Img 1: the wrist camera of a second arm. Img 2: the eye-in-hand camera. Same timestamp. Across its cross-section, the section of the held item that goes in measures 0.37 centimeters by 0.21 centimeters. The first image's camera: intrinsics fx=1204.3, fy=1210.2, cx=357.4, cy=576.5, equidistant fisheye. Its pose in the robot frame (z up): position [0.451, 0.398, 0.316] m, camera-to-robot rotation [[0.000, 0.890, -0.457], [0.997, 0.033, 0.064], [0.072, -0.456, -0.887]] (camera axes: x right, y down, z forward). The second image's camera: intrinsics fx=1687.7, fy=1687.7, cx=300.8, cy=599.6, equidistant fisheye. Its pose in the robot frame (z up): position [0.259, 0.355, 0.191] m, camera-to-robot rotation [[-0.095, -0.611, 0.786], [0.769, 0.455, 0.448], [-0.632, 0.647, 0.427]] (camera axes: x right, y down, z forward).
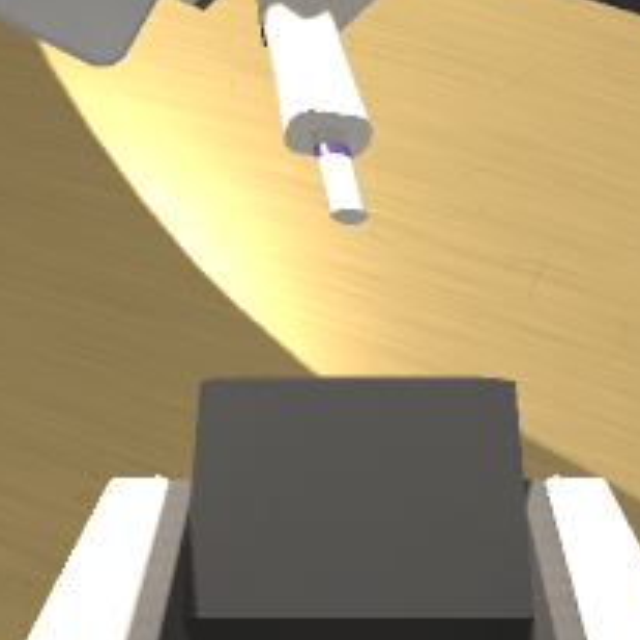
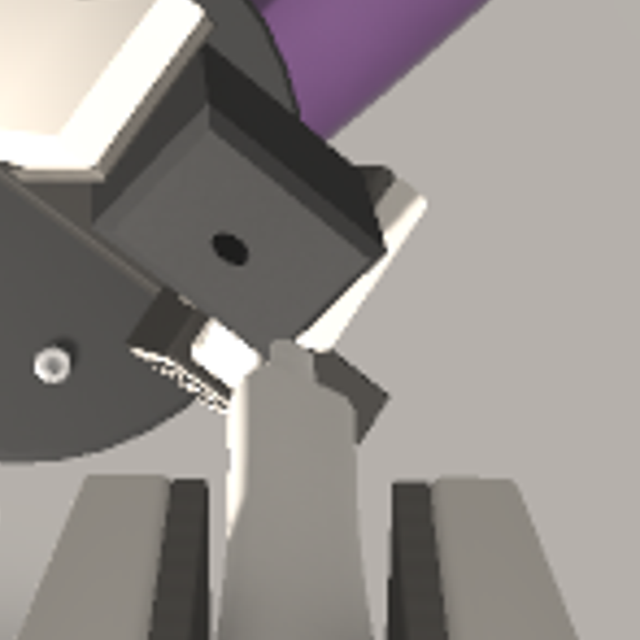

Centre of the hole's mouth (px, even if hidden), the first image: (351, 419)
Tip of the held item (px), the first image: (349, 216)
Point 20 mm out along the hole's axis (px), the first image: (351, 230)
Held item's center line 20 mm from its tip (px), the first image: (317, 92)
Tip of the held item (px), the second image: (291, 353)
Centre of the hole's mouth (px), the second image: (230, 249)
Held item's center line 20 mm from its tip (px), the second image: (293, 457)
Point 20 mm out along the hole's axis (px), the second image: (245, 356)
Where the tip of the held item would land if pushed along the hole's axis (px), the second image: (265, 210)
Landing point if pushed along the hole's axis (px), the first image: (348, 454)
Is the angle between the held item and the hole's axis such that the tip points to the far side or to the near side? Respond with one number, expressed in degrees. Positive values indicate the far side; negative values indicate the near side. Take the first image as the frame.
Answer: -4
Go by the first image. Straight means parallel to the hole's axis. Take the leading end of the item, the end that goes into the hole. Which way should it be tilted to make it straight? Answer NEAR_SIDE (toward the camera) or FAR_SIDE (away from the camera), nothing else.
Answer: FAR_SIDE
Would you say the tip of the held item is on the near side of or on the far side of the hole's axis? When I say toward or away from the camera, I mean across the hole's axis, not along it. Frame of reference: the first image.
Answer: Far side
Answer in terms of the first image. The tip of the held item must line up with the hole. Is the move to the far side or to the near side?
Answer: Near side
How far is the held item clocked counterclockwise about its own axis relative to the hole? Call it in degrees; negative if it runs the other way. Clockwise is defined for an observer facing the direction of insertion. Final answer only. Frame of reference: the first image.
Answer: 18
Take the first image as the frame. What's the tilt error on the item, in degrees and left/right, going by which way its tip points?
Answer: 10° right
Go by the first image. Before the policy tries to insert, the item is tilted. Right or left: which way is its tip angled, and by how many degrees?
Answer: Right, 10 degrees
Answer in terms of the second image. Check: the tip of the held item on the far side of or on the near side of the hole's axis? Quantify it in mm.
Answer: Near side, 3.3 mm
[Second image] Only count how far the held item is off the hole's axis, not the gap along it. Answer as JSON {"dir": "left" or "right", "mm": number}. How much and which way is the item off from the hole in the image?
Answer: {"dir": "right", "mm": 3.7}
